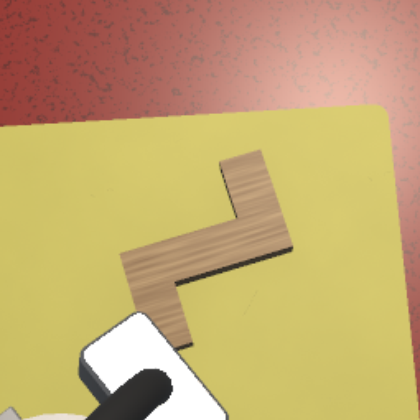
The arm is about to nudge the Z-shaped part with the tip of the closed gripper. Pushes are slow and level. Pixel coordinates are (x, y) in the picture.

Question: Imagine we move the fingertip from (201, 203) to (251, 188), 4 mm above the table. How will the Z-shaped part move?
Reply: It slides, and turns clockwise by about 10° (seen from above).
